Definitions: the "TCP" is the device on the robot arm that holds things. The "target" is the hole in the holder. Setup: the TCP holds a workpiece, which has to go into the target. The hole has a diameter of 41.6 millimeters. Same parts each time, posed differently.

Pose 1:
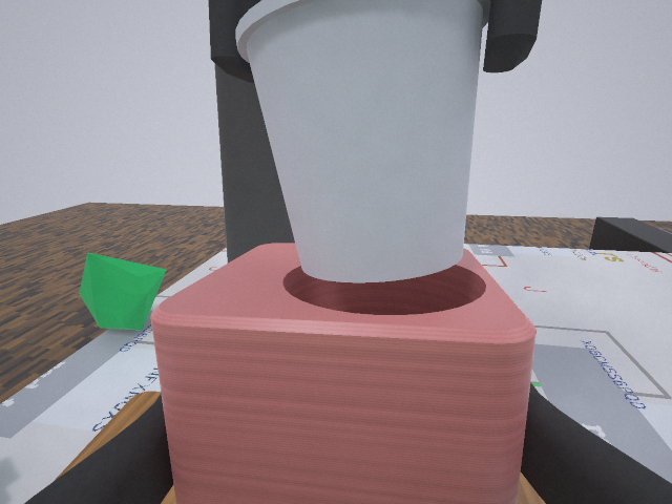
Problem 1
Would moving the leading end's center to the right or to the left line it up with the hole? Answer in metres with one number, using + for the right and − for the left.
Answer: +0.0003
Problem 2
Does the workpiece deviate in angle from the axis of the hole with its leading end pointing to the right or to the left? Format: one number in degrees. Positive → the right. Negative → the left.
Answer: +5.3

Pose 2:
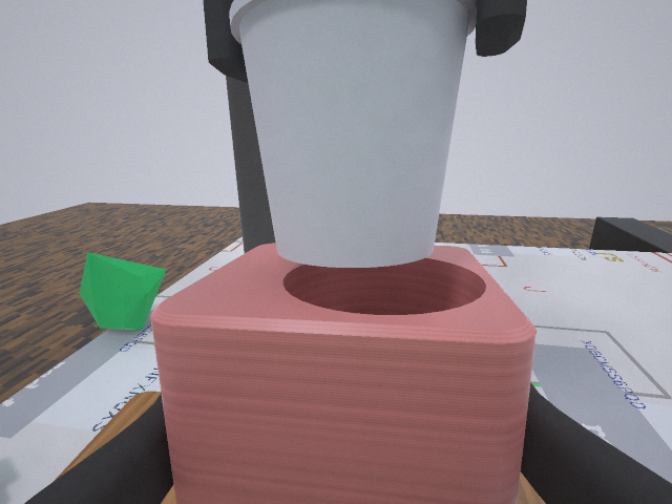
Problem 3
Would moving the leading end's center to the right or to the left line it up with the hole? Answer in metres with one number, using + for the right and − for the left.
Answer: +0.0057
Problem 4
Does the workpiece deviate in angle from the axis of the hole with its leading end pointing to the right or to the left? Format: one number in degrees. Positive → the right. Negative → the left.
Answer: +0.2
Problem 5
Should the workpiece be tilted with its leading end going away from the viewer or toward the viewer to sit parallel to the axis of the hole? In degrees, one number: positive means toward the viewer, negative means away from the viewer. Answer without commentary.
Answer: -0.1
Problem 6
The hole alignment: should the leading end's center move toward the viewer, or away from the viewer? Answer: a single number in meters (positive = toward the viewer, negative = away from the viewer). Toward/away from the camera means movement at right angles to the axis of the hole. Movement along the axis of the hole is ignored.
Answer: +0.0020
